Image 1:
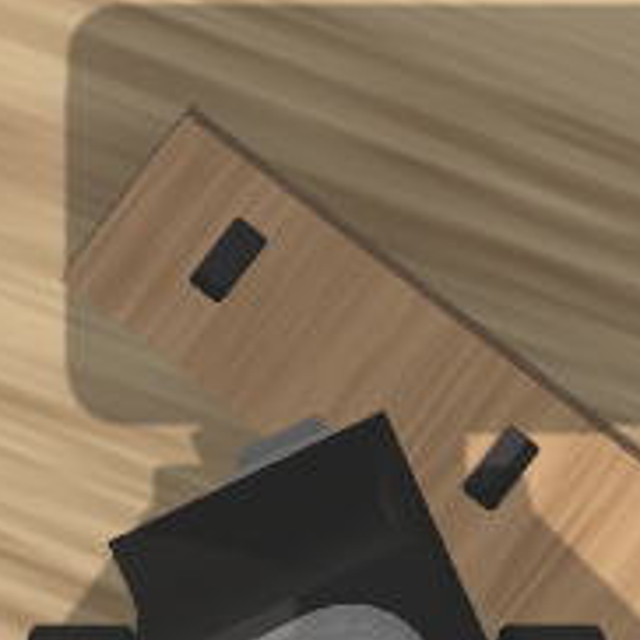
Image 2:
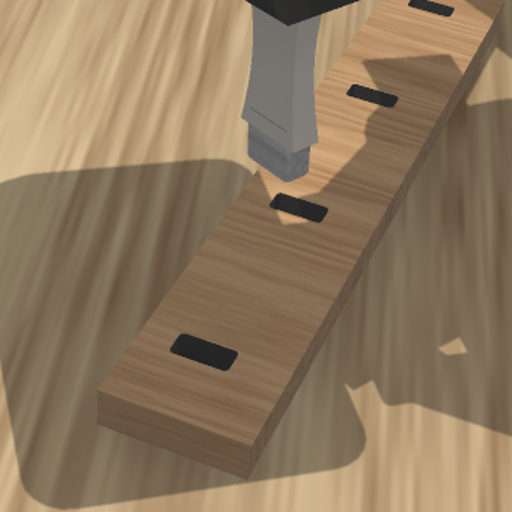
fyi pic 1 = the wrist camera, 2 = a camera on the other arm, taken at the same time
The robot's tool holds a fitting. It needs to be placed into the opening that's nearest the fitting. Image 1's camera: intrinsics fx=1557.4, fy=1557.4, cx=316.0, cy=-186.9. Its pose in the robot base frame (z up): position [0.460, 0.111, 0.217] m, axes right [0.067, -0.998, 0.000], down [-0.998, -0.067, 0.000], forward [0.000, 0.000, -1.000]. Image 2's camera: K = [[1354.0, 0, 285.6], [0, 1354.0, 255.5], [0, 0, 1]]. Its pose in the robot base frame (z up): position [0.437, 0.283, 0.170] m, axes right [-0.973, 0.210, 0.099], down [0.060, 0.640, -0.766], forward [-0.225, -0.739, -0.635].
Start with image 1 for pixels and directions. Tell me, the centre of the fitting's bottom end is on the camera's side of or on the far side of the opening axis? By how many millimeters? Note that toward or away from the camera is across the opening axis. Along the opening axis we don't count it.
11 mm to the far side
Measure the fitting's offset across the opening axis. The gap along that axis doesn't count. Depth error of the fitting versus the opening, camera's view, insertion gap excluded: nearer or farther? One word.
farther
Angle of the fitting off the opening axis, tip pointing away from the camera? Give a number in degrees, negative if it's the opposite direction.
3
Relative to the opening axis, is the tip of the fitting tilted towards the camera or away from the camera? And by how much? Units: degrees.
3° away
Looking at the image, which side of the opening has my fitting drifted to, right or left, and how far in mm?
Right, 10 mm
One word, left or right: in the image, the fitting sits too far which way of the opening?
right
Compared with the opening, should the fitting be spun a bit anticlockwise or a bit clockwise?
anticlockwise
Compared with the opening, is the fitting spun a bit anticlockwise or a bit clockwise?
clockwise
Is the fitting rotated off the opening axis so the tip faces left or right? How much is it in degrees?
3° left
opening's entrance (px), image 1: (228, 260)
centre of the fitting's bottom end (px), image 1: (285, 451)
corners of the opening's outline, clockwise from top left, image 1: (237, 214), (269, 239), (219, 305), (186, 280)
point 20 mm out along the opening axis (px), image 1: (219, 307)
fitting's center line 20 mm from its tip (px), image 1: (292, 525)
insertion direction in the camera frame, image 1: [0.00, 0.00, 1.00]
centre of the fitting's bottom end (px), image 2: (277, 164)
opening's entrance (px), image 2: (204, 351)
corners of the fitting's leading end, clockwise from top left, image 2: (246, 155), (269, 146), (308, 173), (286, 183)
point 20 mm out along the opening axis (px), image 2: (211, 263)
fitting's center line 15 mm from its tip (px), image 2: (281, 84)
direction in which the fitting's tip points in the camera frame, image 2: [-0.05, 0.79, 0.61]
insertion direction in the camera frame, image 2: [-0.10, 0.77, 0.64]
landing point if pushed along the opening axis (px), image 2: (260, 311)
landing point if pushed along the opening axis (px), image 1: (290, 352)
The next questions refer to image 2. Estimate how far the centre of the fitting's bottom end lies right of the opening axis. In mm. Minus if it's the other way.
9
